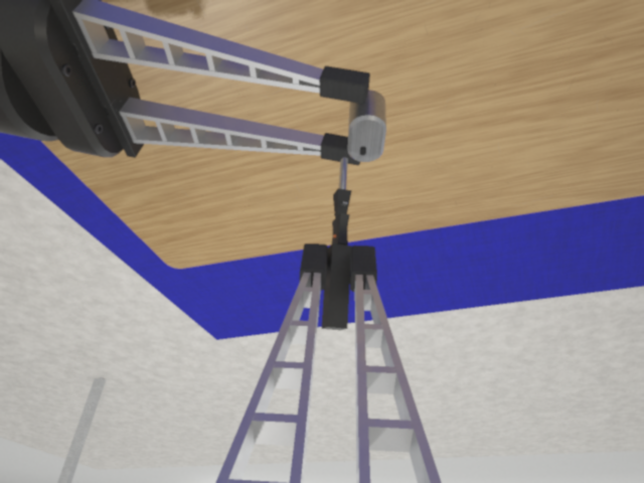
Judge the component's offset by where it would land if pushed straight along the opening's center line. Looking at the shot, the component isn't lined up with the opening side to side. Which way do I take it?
Right
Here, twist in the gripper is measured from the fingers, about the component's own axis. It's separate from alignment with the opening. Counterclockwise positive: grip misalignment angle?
-15.1°
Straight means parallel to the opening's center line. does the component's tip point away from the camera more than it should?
no
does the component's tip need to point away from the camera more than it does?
yes
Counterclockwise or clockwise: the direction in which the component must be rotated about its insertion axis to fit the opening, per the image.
counterclockwise
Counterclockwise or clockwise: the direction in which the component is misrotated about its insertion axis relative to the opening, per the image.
clockwise
